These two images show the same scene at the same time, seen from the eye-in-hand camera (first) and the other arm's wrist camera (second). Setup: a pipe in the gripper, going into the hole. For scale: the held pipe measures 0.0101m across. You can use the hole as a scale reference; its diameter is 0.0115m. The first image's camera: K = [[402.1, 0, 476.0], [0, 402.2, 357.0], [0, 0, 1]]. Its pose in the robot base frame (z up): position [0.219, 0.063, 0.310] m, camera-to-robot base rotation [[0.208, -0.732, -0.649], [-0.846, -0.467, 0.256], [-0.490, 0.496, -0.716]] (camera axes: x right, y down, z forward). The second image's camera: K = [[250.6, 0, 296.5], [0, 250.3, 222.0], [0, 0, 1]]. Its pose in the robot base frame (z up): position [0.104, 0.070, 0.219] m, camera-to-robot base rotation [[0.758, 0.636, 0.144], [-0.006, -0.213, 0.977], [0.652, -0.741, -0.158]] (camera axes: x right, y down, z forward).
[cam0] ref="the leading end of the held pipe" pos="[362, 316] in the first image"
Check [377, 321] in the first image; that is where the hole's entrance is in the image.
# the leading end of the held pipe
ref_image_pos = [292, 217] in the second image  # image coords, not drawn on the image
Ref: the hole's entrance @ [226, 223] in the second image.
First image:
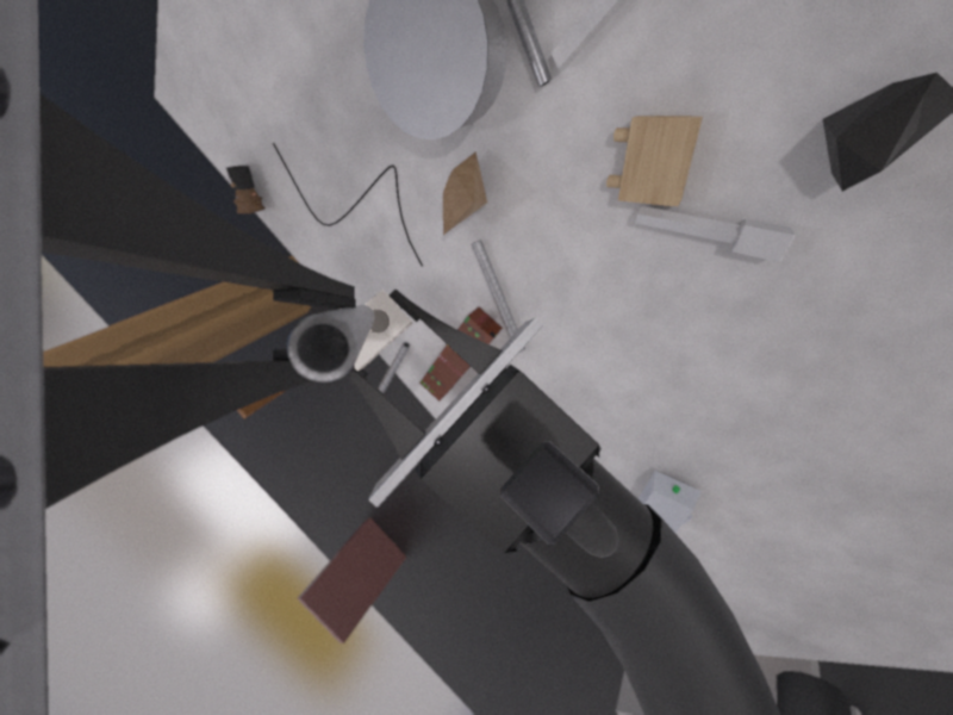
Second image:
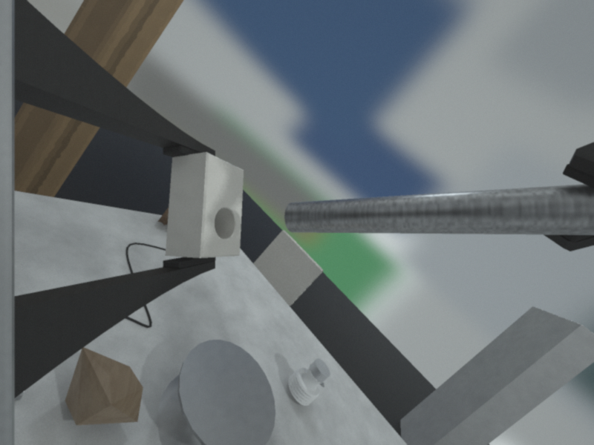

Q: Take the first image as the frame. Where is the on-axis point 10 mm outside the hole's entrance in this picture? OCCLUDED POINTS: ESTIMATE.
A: [374, 320]
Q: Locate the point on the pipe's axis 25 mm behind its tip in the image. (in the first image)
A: [358, 319]
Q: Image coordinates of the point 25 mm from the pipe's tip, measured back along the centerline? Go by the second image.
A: [367, 215]
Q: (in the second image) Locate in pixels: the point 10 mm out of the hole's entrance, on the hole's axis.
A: [249, 223]
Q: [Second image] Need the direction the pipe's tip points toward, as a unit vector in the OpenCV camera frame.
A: [-0.86, 0.01, 0.51]
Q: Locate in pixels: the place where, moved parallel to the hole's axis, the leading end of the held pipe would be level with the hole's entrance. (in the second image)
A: [230, 218]
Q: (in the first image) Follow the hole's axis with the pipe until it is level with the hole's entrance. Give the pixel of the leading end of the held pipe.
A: [370, 320]
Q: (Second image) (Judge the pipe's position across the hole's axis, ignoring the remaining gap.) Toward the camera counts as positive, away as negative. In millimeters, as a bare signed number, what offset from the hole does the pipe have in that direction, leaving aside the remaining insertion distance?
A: -2.8
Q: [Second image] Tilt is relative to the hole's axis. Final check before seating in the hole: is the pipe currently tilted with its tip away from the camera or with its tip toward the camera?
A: It is tilted with its tip 7.8° away from the camera.
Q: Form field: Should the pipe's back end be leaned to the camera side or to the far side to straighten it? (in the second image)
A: The back end should be leaned 7.8° to the far side.
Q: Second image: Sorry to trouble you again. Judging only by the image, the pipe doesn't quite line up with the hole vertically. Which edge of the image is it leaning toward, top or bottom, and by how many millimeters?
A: Top, 1.9 mm
